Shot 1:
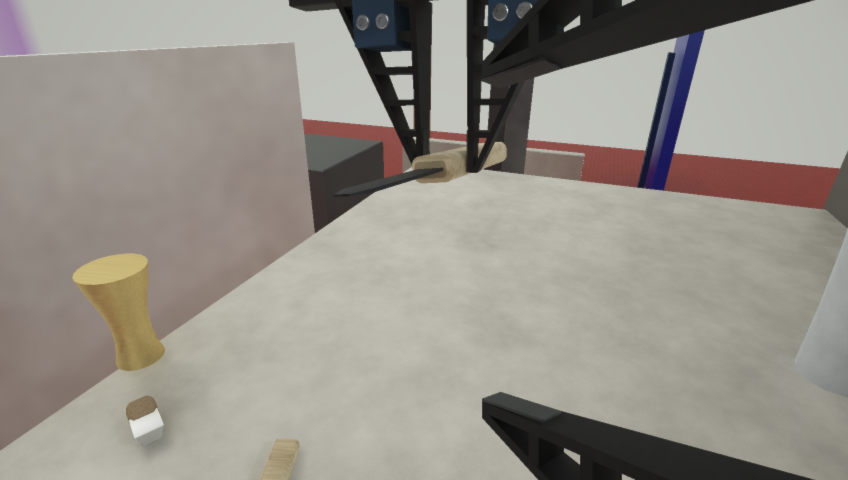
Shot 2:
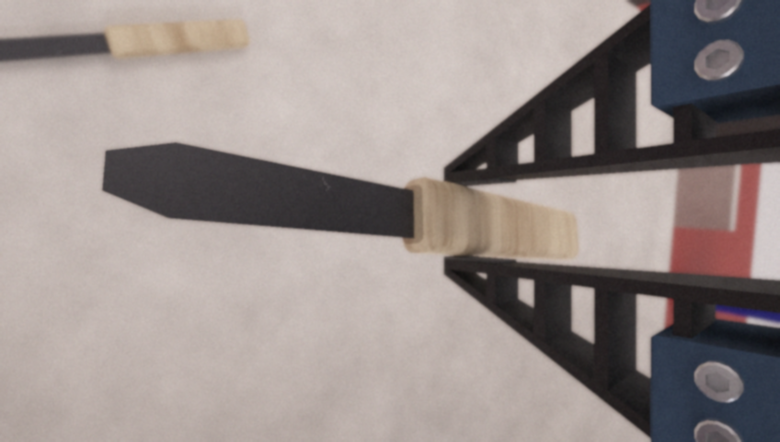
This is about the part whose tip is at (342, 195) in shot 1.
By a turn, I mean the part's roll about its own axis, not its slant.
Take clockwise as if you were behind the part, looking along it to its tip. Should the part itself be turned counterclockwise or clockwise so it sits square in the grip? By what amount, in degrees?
Counterclockwise, 6°
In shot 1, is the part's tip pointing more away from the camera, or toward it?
Toward
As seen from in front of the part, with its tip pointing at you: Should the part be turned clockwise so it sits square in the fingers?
Yes
